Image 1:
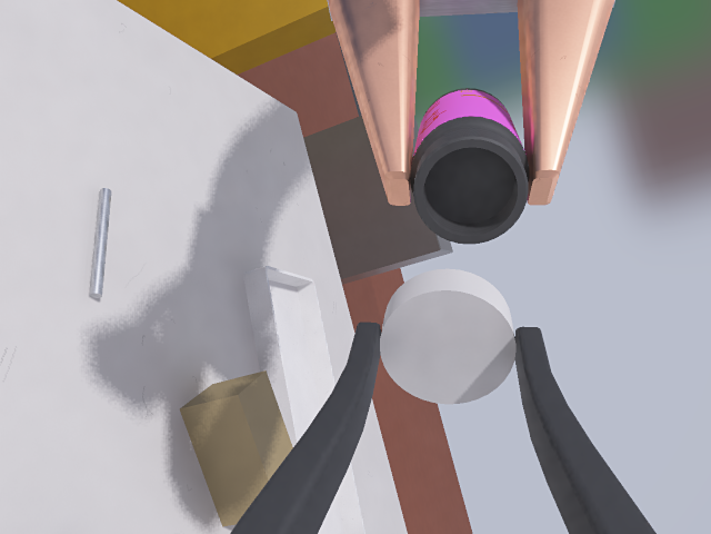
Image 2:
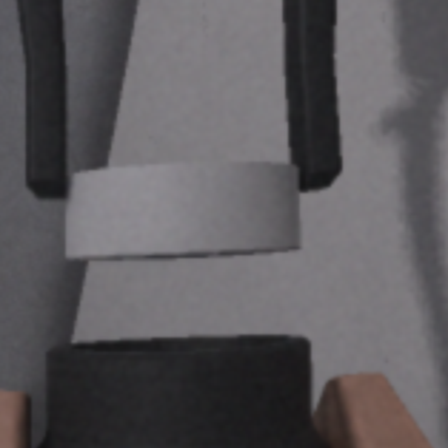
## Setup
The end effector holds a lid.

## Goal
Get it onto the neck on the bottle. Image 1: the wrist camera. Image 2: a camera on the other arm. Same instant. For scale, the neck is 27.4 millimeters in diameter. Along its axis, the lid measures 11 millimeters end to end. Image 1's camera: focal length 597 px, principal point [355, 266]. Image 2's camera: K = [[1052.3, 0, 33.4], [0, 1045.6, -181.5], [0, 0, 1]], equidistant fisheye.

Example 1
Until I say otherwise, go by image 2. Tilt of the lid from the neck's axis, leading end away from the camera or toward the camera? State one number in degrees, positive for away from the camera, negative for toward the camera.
0
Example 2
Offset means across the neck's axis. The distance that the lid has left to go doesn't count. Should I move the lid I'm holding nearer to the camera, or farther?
I should move it nearer.
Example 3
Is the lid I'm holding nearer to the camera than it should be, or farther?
It's farther than it should be.
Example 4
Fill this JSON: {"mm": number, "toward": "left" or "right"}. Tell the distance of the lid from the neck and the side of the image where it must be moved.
{"mm": 0.8, "toward": "left"}
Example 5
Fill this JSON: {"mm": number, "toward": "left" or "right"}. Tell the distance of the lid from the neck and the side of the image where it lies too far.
{"mm": 0.8, "toward": "right"}
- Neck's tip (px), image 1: [470, 193]
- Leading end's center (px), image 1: [447, 324]
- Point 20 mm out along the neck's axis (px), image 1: [472, 223]
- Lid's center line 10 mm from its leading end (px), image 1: [446, 347]
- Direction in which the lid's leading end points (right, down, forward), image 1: [0.14, -0.43, 0.89]
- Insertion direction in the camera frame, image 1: [0.14, -0.43, 0.89]
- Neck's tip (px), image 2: [178, 344]
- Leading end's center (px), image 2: [184, 256]
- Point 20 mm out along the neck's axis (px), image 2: [174, 159]
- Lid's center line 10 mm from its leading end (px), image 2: [182, 184]
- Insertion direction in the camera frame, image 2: [0.00, 0.90, -0.43]
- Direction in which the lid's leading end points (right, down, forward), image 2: [0.00, 0.90, -0.43]
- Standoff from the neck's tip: 10.0 mm
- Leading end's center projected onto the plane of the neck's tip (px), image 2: [185, 329]
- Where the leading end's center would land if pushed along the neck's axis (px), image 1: [447, 305]
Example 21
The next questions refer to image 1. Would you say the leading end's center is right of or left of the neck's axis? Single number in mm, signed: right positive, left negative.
-6.3
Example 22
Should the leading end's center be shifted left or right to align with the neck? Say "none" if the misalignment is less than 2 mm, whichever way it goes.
Right
